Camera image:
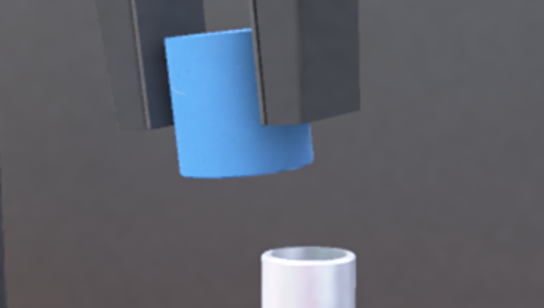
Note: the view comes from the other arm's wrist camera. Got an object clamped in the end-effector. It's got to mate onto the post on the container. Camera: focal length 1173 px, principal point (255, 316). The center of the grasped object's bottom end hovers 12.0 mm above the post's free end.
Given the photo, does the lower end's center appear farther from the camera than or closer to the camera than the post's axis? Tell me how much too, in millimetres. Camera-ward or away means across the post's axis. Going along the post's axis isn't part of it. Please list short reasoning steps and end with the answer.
Lower end at (247, 167), post at (308, 254)
Gap along the axis ≈ 12.0 mm
Pushed straight on, it lands at (247, 246)
Its miss has a component of 7.6 px farther from the camera
Scale that way ≈ 1.14 px/mm
Offset = 7.6 / 1.14 = 6.7 mm
So: 6.7 mm farther
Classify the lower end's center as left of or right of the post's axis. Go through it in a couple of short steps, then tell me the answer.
Lower end at (247, 167), post at (308, 254)
Gap along the axis ≈ 12.0 mm
Pushed straight on, it lands at (247, 246)
Its miss has a component of 61.5 px left
Scale that way ≈ 6.67 px/mm
Offset = 61.5 / 6.67 = 9.2 mm
So: Left
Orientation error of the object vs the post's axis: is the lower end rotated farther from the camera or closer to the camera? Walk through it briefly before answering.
If it were straight, the object would be seen about 84° from end-on
It's seen about 83° from end-on
Its rear end leans 84 - 83 = 1° closer to the camera, so its lower end points farther from the camera
So: Farther
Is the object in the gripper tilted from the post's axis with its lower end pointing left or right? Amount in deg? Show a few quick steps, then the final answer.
Lower end at (247, 167)
20 mm back along its center line: (232, 31)
If it were straight, that would be at (246, 31)
The difference has a component of 13.5 px left
At about 6.82 px/mm, that's 13.5 / 6.82 = 2.0 mm
Its rear end leans asin(2.0 / 20) = 6° that way, so its lower end points right
So: 6 degrees right
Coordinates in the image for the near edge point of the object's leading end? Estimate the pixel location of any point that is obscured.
(245, 177)
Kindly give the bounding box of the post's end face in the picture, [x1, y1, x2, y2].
[262, 246, 355, 262]
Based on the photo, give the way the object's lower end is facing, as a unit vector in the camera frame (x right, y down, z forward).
[0.10, 0.96, 0.25]
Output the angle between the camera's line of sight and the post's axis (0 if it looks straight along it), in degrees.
80
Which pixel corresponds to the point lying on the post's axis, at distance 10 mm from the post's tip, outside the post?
(309, 186)
